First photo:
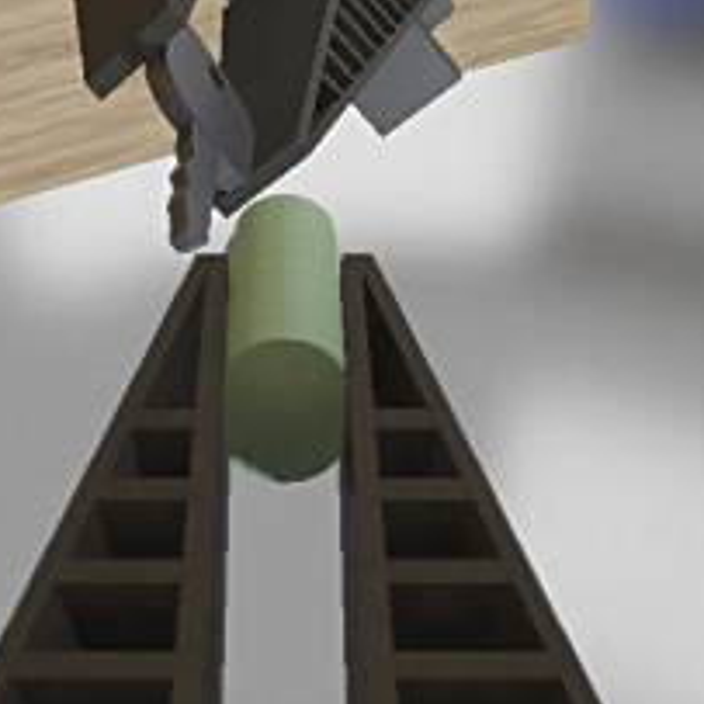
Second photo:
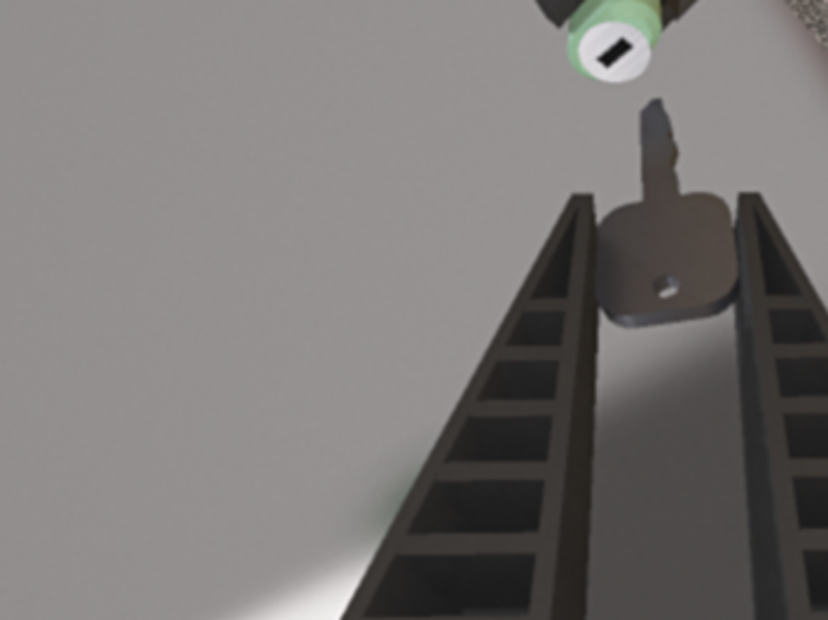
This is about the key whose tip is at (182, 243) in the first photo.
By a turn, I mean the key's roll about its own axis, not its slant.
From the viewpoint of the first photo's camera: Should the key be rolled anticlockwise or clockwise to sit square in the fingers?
Anticlockwise
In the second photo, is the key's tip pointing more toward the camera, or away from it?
Away
